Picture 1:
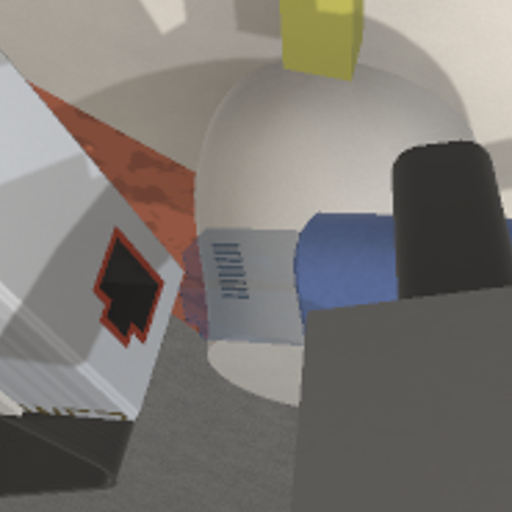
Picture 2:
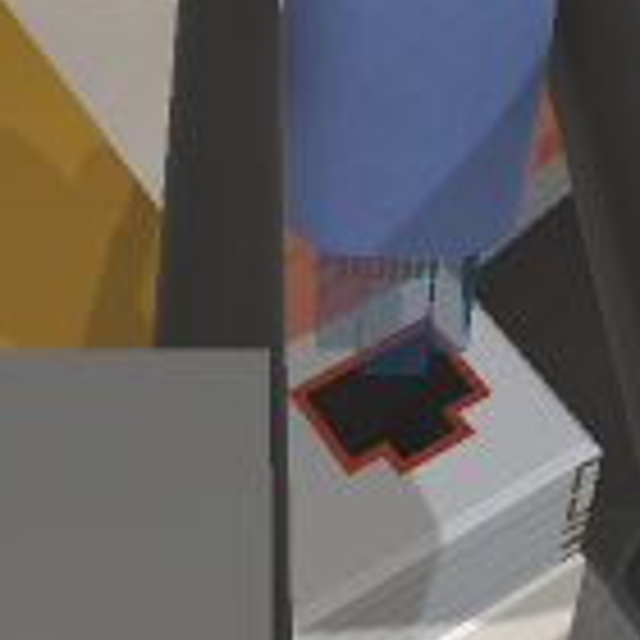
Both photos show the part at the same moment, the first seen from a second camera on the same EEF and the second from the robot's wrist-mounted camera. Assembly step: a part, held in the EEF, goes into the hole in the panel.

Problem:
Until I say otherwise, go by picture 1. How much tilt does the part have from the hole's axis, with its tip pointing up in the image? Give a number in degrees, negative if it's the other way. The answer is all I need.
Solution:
0
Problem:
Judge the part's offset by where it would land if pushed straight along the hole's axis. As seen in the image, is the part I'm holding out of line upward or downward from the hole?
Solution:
upward
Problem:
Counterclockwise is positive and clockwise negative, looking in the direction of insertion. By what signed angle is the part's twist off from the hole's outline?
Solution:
-33°
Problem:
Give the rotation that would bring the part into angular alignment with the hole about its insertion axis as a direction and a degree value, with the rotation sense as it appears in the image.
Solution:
anticlockwise 33 deg
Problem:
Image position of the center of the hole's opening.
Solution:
(130, 286)
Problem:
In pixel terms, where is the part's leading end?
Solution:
(202, 283)
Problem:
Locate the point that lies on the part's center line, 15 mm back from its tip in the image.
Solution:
(317, 288)
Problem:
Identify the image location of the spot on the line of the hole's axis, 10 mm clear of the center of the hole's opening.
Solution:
(202, 289)
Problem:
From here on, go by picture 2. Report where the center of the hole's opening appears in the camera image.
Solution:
(389, 393)
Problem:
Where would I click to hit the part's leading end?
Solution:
(388, 316)
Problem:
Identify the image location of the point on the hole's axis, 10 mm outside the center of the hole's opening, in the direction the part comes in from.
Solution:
(396, 321)
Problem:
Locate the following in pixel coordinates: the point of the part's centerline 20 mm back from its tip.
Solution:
(403, 152)
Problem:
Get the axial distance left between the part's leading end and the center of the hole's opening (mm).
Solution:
9.7
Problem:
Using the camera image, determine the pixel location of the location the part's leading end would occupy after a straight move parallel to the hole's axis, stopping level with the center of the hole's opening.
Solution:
(382, 386)
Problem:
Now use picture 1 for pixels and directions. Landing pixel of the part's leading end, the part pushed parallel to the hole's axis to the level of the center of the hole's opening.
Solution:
(131, 279)
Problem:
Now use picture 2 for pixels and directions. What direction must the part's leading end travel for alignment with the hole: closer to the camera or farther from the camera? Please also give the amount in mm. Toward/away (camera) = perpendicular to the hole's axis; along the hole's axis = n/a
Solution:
0.6 mm closer
